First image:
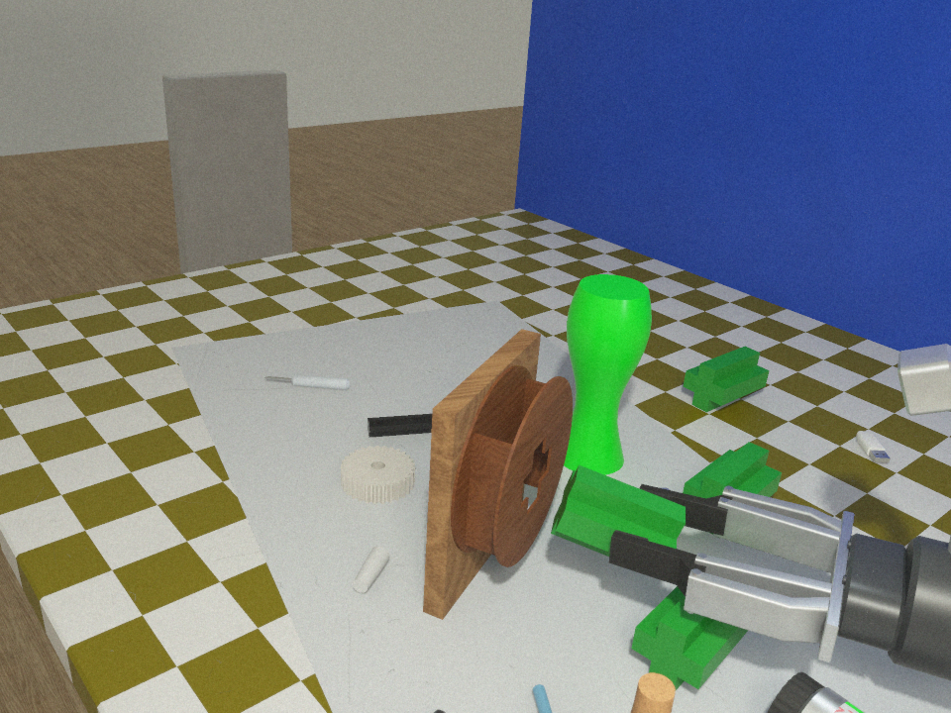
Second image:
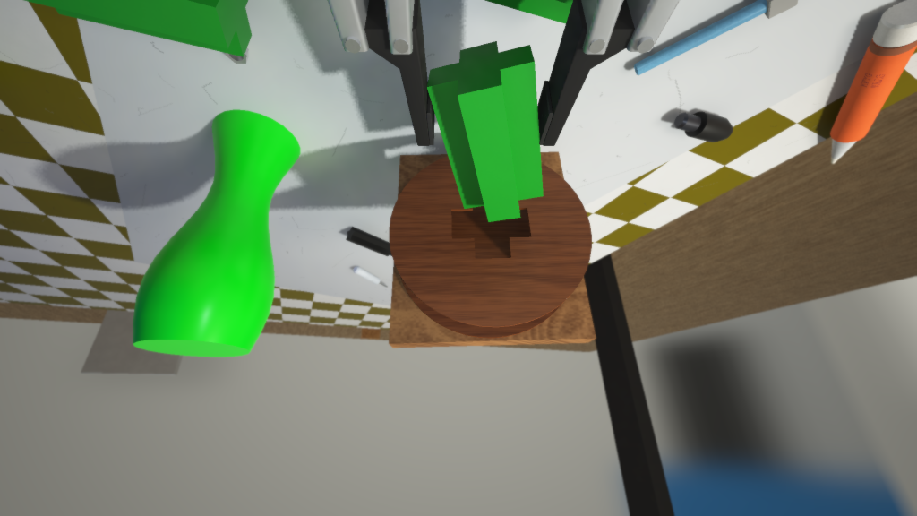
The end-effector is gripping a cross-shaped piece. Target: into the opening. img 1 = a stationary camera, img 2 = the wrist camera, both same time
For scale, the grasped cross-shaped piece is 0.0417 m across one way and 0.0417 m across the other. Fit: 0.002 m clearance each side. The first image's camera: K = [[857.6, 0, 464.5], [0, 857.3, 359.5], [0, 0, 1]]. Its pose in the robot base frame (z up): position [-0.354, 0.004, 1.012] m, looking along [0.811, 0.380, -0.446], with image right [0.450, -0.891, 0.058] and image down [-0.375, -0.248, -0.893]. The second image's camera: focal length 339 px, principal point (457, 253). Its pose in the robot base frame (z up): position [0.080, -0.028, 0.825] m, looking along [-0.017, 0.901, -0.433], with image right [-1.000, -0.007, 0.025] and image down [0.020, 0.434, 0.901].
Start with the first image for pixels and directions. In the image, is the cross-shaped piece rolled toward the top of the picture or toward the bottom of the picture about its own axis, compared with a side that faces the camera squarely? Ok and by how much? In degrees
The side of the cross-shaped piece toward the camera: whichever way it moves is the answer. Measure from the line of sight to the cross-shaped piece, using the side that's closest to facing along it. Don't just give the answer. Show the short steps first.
Across its tip, its midline runs from (552, 525) to (577, 472)
Square to the camera, that would run from (552, 532) to (577, 466)
So it's rolled about 35° toward the bottom of the picture
Answer: 35° down

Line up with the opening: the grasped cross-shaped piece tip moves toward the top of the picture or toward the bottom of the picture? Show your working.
Tip at (564, 499), opening at (536, 475)
Gap along the axis ≈ 20.4 mm
Pushed straight in, it lands at (532, 488)
Its miss has a component of 14.0 px toward the bottom of the picture
Scale that way ≈ 1.68 px/mm
Offset = 14.0 / 1.68 = 8.3 mm
Answer: Up

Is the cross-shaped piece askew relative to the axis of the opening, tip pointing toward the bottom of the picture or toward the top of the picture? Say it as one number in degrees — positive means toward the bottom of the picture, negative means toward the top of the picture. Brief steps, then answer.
Tip at (564, 499)
50 mm back along its center line: (644, 531)
If it were straight, that would be at (647, 526)
The difference has a component of 5.8 px toward the bottom of the picture
At about 1.75 px/mm, that's 5.8 / 1.75 = 3.3 mm
Its tail end leans asin(3.3 / 50) = 4° that way, so its tip points toward the top of the picture
Answer: -4

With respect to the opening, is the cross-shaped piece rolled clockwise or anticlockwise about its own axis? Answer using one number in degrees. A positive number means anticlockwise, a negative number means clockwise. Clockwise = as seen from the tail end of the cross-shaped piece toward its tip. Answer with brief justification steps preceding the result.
Across its tip, its midline runs from (552, 525) to (577, 472)
Matched to the opening, that would run from (552, 524) to (577, 472)
So it's rolled about 1° clockwise
Answer: -1

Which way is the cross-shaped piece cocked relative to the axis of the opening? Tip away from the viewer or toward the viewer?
Toward

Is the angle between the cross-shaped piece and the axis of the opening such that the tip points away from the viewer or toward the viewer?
Toward
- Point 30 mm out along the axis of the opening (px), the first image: (584, 490)
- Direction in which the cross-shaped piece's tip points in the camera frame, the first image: [-0.93, -0.36, 0.06]
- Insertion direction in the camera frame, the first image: [-0.89, -0.24, 0.37]
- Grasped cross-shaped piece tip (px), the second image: (502, 192)
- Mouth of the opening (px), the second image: (490, 222)
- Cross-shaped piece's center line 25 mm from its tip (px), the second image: (494, 153)
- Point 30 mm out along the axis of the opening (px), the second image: (495, 192)
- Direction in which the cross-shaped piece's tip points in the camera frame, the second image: [0.24, 0.62, 0.74]
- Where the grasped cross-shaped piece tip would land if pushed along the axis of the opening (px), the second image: (498, 213)

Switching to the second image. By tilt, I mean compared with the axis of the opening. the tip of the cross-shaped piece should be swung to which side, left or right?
left
